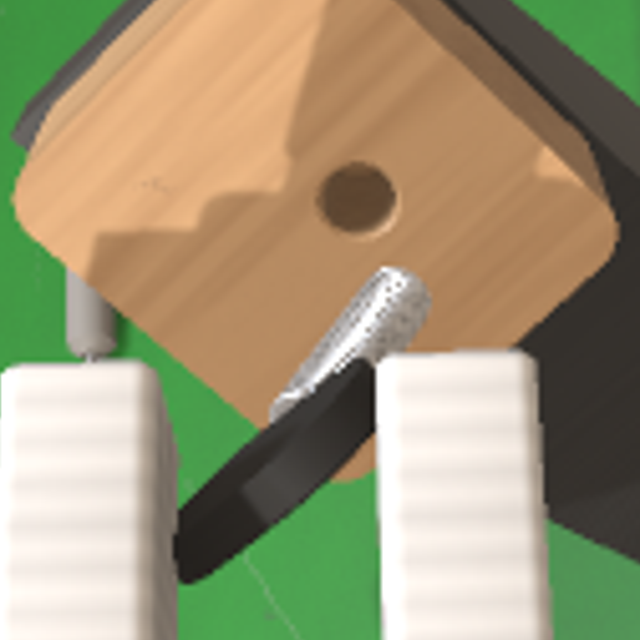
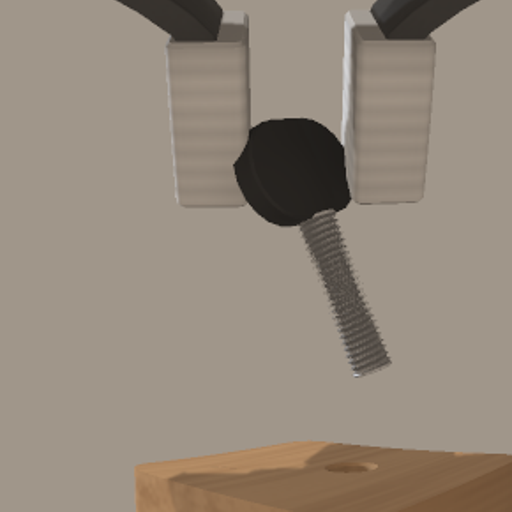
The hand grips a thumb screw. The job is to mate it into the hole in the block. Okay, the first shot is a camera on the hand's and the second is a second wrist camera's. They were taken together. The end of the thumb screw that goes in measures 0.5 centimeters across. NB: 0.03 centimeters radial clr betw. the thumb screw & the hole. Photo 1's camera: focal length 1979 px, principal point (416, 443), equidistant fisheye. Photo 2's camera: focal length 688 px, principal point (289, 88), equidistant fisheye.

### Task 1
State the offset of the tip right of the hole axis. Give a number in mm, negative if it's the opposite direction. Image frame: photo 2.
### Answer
2.9

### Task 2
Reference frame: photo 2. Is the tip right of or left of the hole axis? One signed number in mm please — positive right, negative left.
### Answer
2.9

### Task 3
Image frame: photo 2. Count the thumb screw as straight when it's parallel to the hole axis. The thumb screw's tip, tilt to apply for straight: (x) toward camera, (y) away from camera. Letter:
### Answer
x

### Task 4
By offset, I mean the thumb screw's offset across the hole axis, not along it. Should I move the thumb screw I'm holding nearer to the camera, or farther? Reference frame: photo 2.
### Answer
I should move it farther.

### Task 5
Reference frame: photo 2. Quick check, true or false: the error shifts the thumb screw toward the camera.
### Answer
True

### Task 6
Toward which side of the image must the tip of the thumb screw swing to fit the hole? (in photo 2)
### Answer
Left

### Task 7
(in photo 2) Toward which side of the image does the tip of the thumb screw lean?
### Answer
Right

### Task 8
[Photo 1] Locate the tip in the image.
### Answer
(398, 297)

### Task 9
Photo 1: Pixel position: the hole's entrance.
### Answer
(358, 201)

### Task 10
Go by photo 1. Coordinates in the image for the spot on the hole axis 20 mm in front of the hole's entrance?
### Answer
(361, 308)

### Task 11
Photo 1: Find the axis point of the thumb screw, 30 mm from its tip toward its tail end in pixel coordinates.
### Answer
(246, 509)

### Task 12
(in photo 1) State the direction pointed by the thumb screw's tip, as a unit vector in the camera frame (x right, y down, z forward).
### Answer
[0.28, -0.47, 0.84]

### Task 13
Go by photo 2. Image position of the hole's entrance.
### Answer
(351, 467)

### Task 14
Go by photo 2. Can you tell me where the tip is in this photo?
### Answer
(373, 370)

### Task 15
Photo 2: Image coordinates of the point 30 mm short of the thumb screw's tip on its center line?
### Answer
(286, 137)

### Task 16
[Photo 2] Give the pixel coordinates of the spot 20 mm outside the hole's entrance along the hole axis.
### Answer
(346, 306)

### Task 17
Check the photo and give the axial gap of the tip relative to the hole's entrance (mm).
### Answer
12.2 mm

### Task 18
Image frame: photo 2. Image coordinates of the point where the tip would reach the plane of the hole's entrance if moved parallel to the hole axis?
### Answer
(375, 470)

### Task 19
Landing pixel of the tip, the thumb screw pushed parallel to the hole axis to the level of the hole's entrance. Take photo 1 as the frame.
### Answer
(393, 234)

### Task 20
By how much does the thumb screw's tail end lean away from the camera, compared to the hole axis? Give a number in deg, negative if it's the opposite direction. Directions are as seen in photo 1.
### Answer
1
